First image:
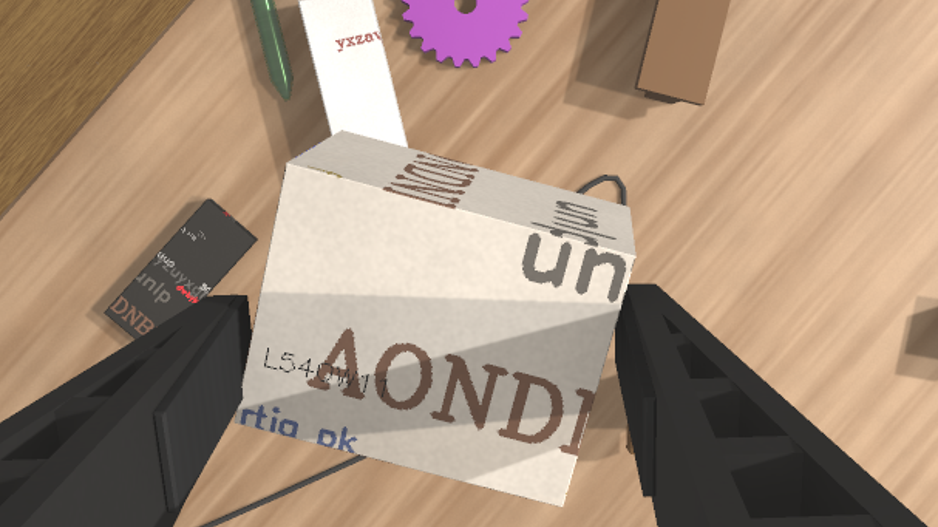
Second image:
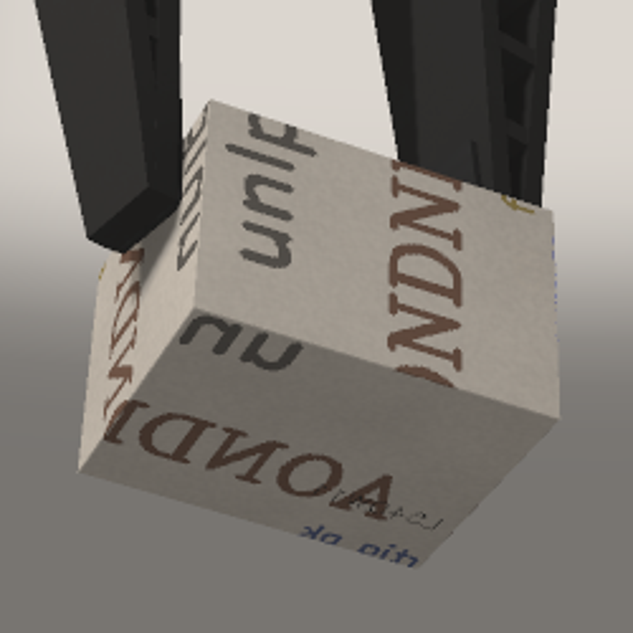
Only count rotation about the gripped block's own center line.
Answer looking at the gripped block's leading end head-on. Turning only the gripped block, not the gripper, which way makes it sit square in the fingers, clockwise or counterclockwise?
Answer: clockwise

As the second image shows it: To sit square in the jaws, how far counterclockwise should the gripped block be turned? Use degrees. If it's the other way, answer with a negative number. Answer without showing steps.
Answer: -16

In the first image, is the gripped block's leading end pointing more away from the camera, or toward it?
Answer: away
